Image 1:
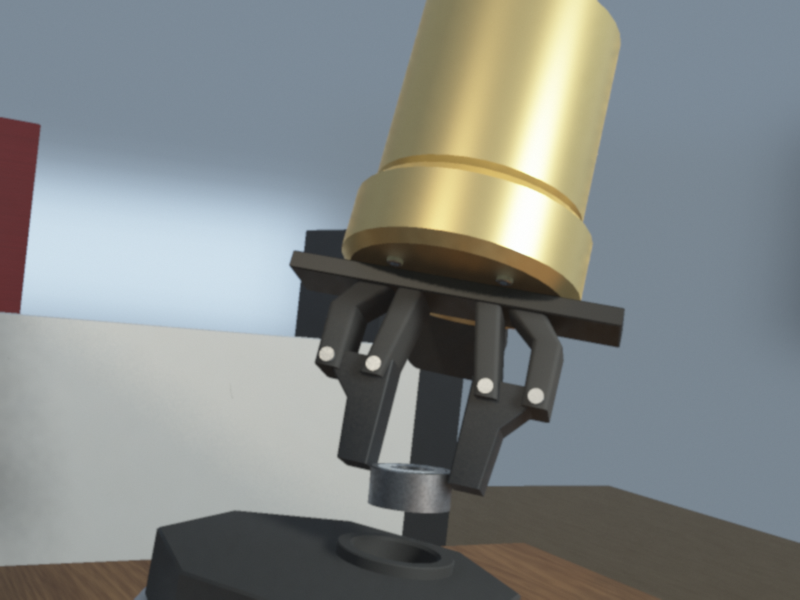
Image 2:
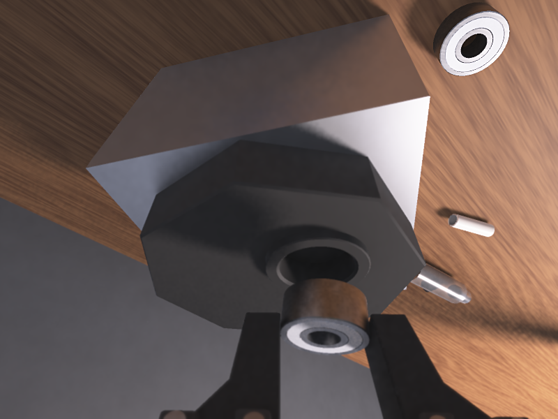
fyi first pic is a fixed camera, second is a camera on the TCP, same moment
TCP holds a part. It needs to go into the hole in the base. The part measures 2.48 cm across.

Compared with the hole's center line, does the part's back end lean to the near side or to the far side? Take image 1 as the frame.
Far side
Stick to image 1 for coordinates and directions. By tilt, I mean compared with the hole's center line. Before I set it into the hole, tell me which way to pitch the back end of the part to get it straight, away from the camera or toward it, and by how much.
Toward the camera by 3°
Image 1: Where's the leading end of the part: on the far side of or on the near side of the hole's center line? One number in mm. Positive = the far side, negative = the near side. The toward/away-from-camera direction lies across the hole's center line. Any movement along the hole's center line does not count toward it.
3
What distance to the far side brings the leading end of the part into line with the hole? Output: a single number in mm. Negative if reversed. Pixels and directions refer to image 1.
-3
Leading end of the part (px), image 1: (408, 505)
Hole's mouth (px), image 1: (395, 549)
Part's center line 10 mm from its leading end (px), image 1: (411, 472)
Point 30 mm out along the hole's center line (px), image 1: (414, 449)
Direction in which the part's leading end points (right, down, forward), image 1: [-0.09, 0.99, -0.06]
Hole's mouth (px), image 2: (317, 270)
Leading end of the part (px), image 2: (324, 301)
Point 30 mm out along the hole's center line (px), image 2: (325, 366)
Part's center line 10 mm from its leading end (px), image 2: (323, 334)
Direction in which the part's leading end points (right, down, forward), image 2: [0.13, -0.70, 0.70]
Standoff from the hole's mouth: 13 mm
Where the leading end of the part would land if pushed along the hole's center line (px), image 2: (320, 265)
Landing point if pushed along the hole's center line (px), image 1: (401, 547)
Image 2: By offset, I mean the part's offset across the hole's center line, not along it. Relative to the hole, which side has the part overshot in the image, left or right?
Right
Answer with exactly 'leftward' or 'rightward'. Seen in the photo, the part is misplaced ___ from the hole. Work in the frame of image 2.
rightward
